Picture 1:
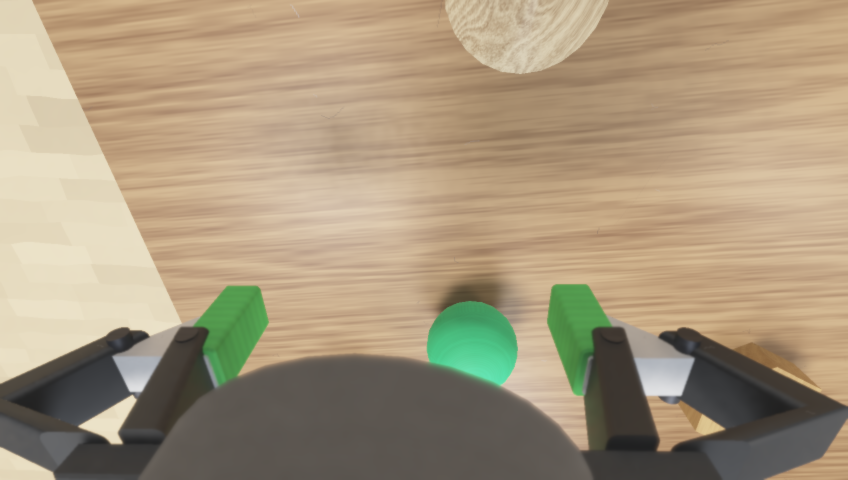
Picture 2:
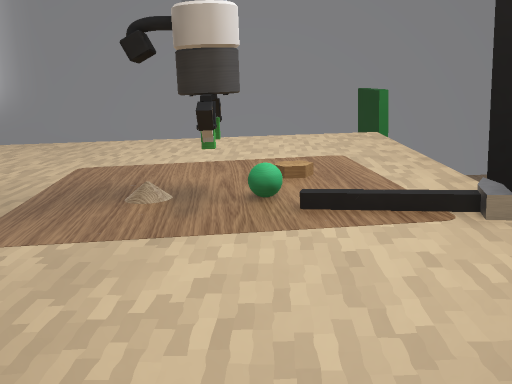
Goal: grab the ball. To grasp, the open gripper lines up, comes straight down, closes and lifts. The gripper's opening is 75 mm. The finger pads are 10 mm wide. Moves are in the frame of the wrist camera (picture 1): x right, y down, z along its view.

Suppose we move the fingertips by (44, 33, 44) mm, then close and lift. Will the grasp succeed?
No

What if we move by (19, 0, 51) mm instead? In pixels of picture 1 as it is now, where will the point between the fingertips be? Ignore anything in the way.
(460, 283)

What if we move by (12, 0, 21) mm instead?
(446, 293)

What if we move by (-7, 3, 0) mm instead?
(379, 317)

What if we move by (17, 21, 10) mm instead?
(465, 370)
